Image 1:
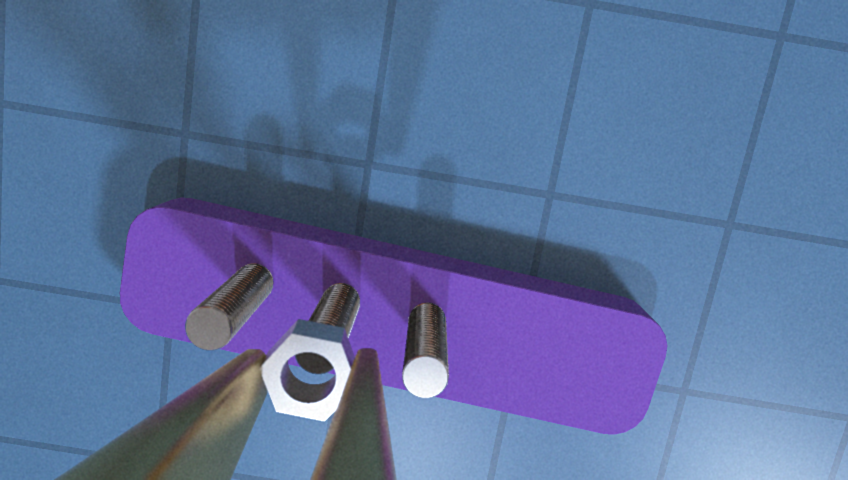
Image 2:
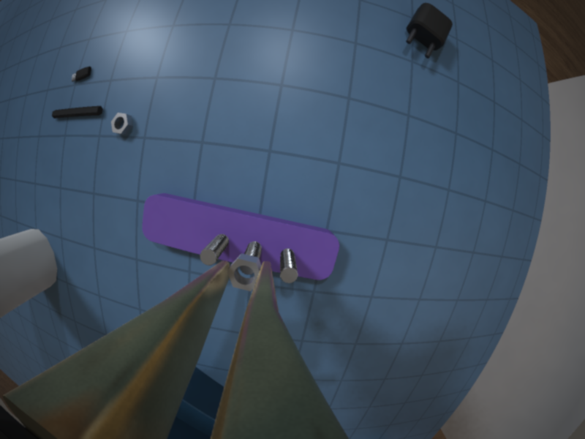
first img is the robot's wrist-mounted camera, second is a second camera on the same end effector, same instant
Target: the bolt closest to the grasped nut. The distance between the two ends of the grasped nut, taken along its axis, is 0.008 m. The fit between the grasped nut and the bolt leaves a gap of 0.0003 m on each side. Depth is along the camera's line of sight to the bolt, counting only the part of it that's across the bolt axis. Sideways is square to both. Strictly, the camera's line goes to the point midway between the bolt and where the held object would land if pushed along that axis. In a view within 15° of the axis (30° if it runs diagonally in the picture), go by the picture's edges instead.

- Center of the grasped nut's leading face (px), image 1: (314, 359)
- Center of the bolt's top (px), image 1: (317, 353)
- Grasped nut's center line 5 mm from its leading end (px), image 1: (310, 370)
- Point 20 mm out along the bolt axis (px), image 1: (296, 397)
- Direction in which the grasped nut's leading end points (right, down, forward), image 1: [-0.04, -0.22, 0.98]
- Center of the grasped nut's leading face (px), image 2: (247, 269)
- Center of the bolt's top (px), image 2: (248, 266)
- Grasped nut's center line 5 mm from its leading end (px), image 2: (245, 272)
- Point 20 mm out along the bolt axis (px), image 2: (242, 282)
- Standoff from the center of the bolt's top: 3.3 mm
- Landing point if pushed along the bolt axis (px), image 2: (248, 266)
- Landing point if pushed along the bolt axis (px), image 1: (317, 353)
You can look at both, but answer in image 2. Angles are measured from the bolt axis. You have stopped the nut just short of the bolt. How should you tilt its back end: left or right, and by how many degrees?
Right, 3.1°
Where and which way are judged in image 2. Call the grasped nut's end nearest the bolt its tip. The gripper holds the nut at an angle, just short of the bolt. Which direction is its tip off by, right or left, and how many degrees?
Right, 3.1 degrees
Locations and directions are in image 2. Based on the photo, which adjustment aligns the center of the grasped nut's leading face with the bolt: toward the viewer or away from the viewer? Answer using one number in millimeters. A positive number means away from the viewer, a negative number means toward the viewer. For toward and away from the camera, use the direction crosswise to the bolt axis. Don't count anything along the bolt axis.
0.0
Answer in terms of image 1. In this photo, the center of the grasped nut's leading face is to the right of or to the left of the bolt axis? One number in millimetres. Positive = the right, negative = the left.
0.0
